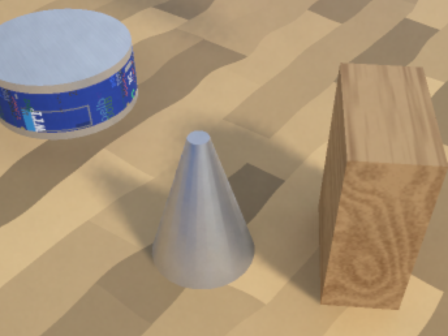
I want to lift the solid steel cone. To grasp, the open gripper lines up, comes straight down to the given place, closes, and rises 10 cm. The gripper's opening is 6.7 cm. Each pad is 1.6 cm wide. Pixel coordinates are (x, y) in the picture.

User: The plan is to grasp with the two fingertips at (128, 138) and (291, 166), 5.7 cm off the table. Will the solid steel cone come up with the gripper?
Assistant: Yes.
